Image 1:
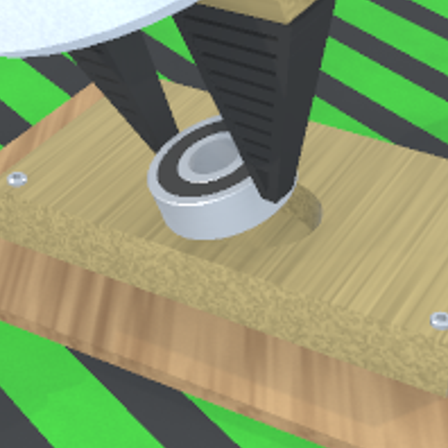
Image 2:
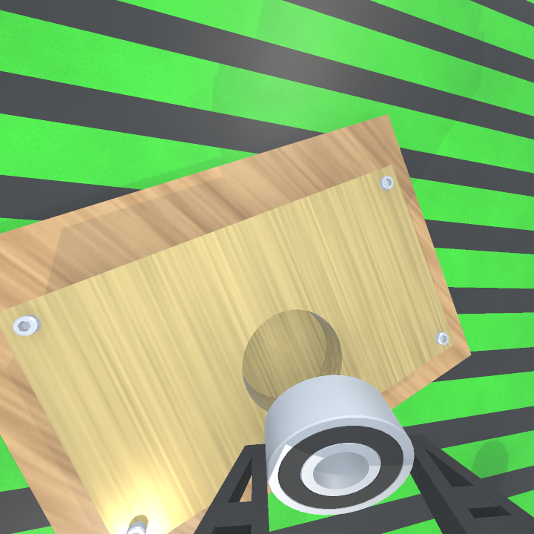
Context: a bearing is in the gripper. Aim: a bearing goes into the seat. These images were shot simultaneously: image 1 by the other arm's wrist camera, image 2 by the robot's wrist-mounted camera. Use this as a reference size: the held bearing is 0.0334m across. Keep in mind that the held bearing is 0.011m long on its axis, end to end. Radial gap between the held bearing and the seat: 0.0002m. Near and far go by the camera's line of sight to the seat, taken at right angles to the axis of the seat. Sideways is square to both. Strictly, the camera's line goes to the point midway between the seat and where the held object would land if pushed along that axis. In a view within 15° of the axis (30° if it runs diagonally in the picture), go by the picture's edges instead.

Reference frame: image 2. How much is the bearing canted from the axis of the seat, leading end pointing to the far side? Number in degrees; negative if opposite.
-9
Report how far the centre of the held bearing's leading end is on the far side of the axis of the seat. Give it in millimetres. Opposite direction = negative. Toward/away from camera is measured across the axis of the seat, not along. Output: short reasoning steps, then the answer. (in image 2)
Image 2: leading end at (326, 424), seat at (294, 362)
Image 1: leading end at (229, 191), seat at (254, 208)
Let g be the gap along the axis, d the offset away from image 2's camera, and s the offset to the right in image 2
s ≈ -4.0 mm
In image 2 it looks 16.3 mm out along the axis: 0.51 g + 0.86 d + 0.05 s = 16.3
In image 1 it looks 3.7 mm out along the axis: 0.84 g - 0.54 d - 0.1 s = 3.7
Solving: g = 11.8 mm, d = 12.2 mm
=> 12.2
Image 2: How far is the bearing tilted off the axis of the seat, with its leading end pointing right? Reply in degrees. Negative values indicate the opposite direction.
20
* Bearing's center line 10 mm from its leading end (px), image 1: (215, 158)
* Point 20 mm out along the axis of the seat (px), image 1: (258, 138)
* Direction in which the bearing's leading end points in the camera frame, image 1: [0.34, 0.70, 0.63]
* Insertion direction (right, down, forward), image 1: [-0.02, 0.79, 0.61]
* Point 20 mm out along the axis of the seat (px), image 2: (326, 398)
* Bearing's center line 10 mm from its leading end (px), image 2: (340, 467)
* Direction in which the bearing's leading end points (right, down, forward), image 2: [-0.05, -0.32, 0.95]
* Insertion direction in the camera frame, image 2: [-0.23, 0.01, 0.97]
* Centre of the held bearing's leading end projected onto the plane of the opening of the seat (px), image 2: (307, 399)
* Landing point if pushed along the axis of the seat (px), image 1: (227, 233)
